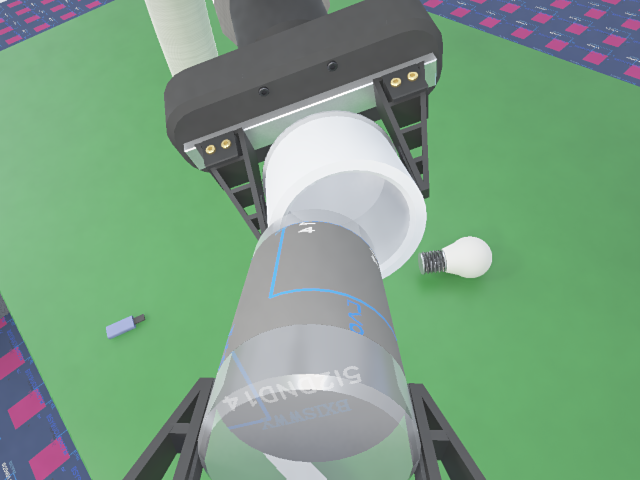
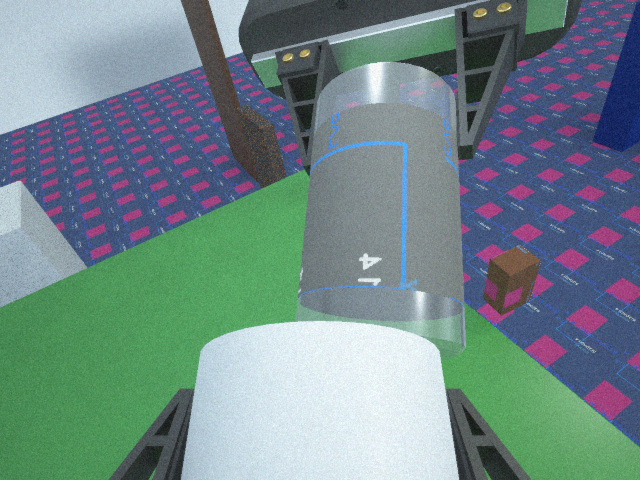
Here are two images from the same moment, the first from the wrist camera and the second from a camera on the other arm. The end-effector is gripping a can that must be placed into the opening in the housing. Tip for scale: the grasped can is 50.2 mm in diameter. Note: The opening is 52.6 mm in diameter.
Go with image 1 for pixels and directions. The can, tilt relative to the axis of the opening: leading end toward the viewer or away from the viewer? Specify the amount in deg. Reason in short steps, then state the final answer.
Leading end at [315, 263]
50 mm back along its center line: [312, 347]
If it were straight, that would be at [334, 365]
The difference has a component of 19.6 px toward the viewer
At about 2.01 px/mm, that's 19.6 / 2.01 = 9.8 mm
Its back end leans asin(9.8 / 50) = 11° that way, so its leading end points away from the viewer
Answer: away, 11°
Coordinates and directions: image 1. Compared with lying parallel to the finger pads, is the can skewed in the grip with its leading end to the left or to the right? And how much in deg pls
0°
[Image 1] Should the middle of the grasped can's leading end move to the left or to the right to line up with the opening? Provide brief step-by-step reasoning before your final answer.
Leading end at [315, 263], opening at [348, 232]
Gap along the axis ≈ 5.2 mm
Pushed straight in, it lands at [313, 255]
Its miss has a component of 39.6 px to the left
Scale that way ≈ 2.41 px/mm
Offset = 39.6 / 2.41 = 16.4 mm
Answer: right
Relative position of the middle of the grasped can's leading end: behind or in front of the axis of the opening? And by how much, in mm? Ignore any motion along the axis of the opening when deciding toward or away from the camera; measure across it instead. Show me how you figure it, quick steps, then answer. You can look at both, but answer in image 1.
Image 1: leading end at [315, 263], opening at [348, 232]
Image 2: leading end at [377, 350], opening at [320, 362]
Let g be the gap along the axis, d the offset away from image 1's camera, and s the offset to the right in image 1
s ≈ -16.4 mm
In image 1 it looks 7.9 mm out along the axis: 0.61 g + 0.79 d + 0.06 s = 7.9
In image 2 it looks 3.5 mm out along the axis: 0.97 g - 0.26 d - 0.03 s = 3.5
Solving: g = 5.1 mm, d = 7.3 mm
Answer: behind, 7.3 mm
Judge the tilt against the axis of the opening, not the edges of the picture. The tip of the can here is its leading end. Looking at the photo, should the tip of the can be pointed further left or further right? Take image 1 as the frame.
It should be pointed further left.
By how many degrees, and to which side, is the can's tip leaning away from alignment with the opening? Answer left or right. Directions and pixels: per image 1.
6 degrees, right
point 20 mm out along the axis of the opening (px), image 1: [358, 263]
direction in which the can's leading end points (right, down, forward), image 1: [0.01, -0.46, 0.89]
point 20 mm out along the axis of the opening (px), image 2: [320, 296]
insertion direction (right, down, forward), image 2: [0.00, 0.85, -0.53]
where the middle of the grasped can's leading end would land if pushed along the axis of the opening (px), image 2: [378, 368]
